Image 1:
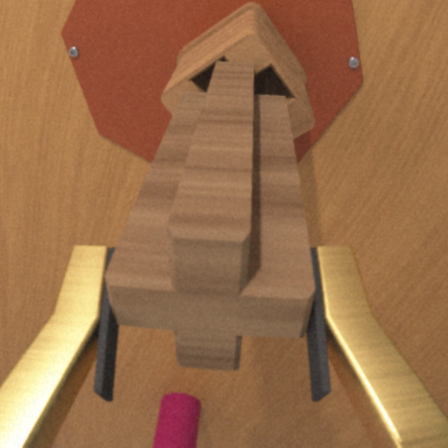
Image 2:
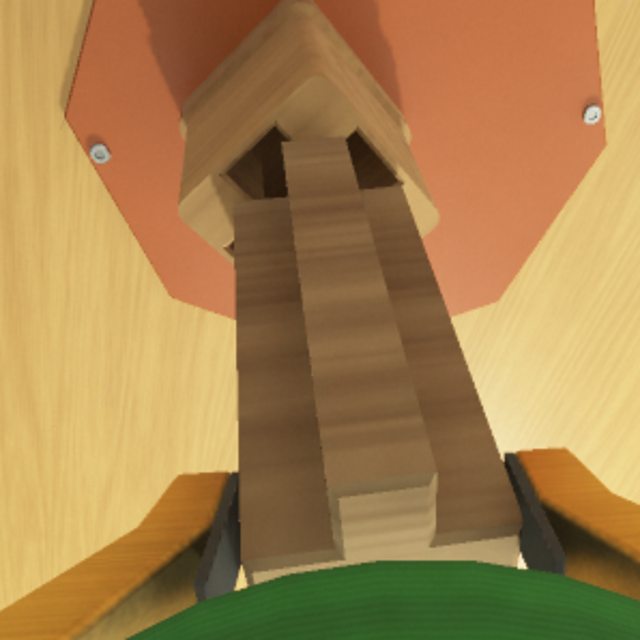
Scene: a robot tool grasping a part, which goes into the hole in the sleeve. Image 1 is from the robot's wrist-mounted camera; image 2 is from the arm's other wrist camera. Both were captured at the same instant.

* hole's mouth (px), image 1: (238,110)
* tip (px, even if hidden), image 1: (233,109)
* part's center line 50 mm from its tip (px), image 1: (225,174)
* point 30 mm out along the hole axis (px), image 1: (235,147)
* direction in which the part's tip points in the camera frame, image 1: [0.09, -0.50, 0.86]
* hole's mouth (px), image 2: (312,215)
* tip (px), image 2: (320,219)
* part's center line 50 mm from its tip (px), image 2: (345,350)
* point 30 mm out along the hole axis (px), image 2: (324,282)
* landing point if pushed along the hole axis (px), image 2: (320,217)
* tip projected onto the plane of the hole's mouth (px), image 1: (233,108)
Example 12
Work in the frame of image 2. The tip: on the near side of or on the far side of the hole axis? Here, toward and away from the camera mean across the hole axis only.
far side
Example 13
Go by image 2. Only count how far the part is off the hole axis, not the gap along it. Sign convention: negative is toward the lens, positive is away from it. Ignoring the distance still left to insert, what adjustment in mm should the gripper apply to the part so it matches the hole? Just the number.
-1
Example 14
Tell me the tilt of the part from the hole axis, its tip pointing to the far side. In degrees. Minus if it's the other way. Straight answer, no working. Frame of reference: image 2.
-2
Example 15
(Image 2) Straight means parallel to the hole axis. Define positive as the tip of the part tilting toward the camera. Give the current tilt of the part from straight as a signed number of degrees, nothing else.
2
